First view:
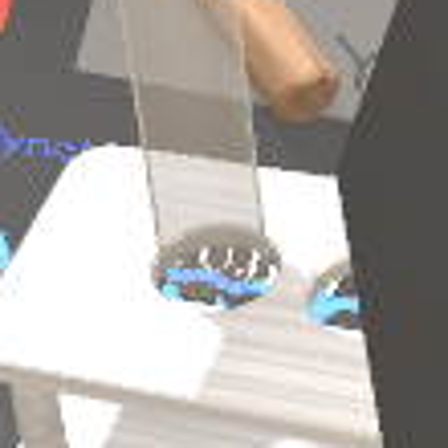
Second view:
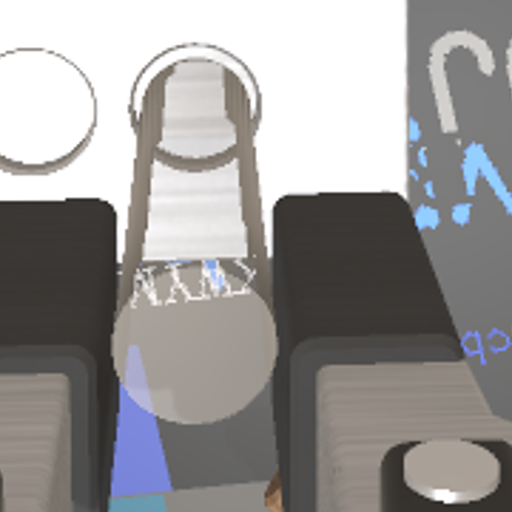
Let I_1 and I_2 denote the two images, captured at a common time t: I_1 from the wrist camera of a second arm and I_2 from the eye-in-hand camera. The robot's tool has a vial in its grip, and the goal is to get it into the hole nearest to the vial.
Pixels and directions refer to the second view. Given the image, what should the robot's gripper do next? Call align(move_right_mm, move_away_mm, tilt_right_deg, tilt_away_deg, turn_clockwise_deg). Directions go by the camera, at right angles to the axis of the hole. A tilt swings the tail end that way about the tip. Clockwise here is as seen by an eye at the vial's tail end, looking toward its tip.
align(0.0, 0.0, 0, 0, 0)
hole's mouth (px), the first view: (215, 266)
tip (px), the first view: (215, 265)
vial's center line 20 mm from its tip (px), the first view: (194, 121)
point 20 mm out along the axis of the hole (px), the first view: (196, 123)
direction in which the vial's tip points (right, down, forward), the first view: [0.24, 0.71, 0.67]
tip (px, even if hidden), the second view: (195, 108)
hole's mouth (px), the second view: (195, 107)
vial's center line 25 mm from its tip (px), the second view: (195, 198)
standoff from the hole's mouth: 0.0 cm
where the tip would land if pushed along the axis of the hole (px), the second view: (195, 107)
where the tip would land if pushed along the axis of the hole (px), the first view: (215, 266)
